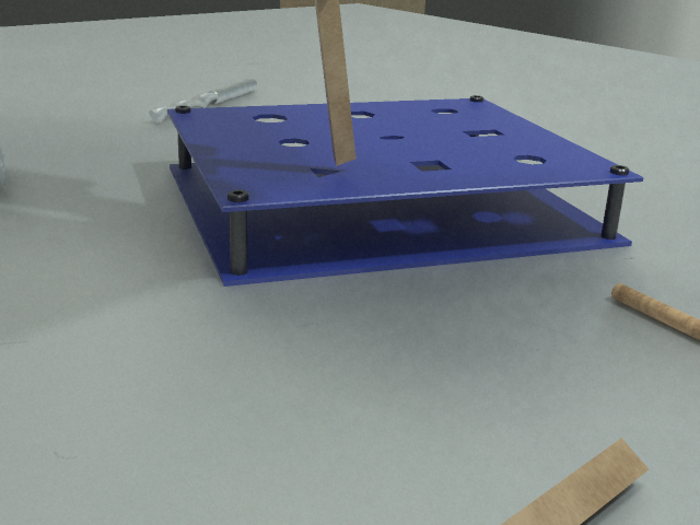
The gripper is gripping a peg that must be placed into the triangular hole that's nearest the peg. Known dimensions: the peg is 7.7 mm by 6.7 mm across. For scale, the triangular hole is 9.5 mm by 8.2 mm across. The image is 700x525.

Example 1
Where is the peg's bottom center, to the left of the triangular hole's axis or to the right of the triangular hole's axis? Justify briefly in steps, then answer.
Bottom at [342, 160], triangular hole at [322, 172]
Gap along the axis ≈ 3.4 mm
Pushed straight in, it lands at [341, 171]
Its miss has a component of 18.7 px to the right
Scale that way ≈ 3.21 px/mm
Offset = 18.7 / 3.21 = 5.8 mm
Final answer: right
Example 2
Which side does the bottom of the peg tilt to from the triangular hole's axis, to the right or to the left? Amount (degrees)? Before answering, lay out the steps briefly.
Bottom at [342, 160]
30 mm back along its center line: [331, 65]
If it were straight, that would be at [345, 63]
The difference has a component of 14.5 px to the left
At about 3.37 px/mm, that's 14.5 / 3.37 = 4.3 mm
Its tail end leans asin(4.3 / 30) = 8° that way, so its bottom points to the right
Final answer: 8 degrees right
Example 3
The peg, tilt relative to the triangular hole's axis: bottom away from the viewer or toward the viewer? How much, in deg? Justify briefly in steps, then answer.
If it were straight, the peg would be seen about 74° from end-on
It's seen about 71° from end-on
Its tail end leans 74 - 71 = 3° toward the viewer, so its bottom points away from the viewer
Final answer: 3 degrees away
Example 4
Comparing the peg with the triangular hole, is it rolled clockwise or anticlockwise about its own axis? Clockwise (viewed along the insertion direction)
clockwise
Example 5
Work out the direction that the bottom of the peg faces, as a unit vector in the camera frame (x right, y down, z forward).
[0.10, 0.89, 0.44]
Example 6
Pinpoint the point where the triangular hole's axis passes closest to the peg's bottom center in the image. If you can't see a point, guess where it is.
[323, 161]
